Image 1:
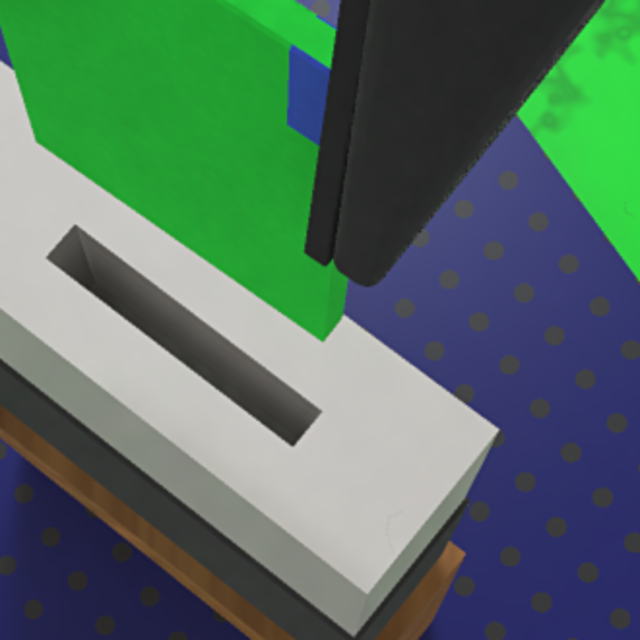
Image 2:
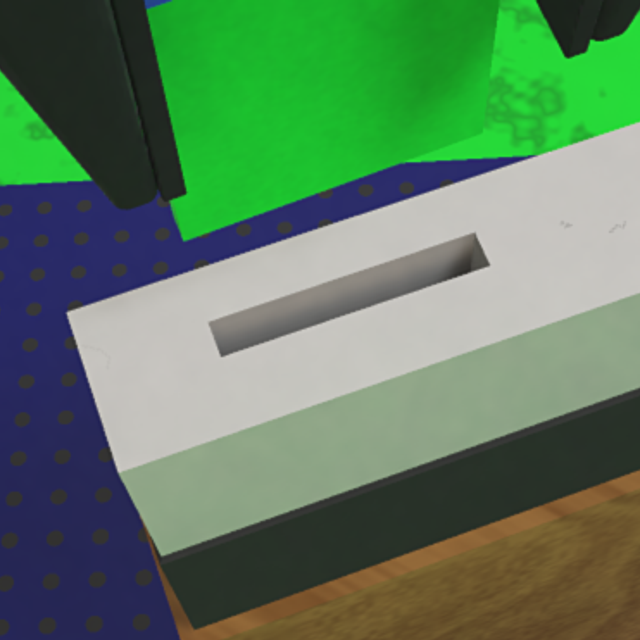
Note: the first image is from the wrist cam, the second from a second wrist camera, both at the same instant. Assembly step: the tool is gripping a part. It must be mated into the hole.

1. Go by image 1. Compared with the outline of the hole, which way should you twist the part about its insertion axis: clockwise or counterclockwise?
Twist it clockwise.
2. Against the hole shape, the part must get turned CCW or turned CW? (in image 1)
CW
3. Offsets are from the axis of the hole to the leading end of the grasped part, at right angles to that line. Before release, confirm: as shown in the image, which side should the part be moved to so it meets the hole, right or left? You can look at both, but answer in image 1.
Left
